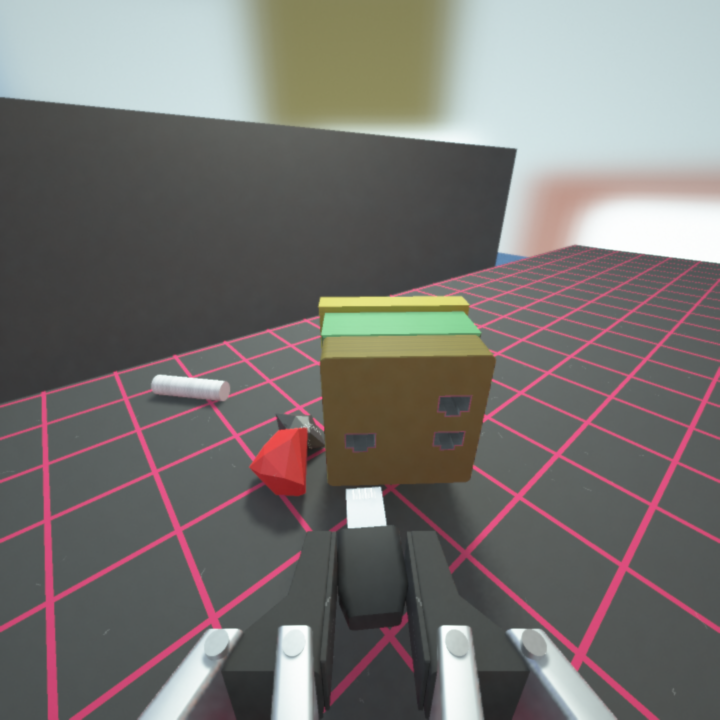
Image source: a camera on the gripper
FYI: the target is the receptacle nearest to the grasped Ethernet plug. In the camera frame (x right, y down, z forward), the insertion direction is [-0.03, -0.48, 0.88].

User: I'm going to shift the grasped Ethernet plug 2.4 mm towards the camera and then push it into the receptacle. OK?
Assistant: Not yet. That move goes the wrong way. Tilt the grasped Ethernet plug's back end 2.6° left and 6.3° towards the camera, pivoting on its leading end. Move the grasped Ethernet plug 2.4 mm away from the camera. Then push it straight in.
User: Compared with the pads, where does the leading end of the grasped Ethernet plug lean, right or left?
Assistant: left
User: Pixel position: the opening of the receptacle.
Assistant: (360, 440)
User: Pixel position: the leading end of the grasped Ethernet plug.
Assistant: (363, 493)
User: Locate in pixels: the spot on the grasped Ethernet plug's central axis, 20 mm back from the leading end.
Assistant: (369, 554)
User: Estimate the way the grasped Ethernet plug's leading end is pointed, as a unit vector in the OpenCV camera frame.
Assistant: [-0.08, -0.57, 0.82]
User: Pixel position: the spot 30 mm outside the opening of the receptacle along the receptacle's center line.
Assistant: (363, 501)
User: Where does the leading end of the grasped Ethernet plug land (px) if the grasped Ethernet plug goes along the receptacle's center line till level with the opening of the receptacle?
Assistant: (360, 436)
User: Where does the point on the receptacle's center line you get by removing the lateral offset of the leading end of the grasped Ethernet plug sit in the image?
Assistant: (362, 498)
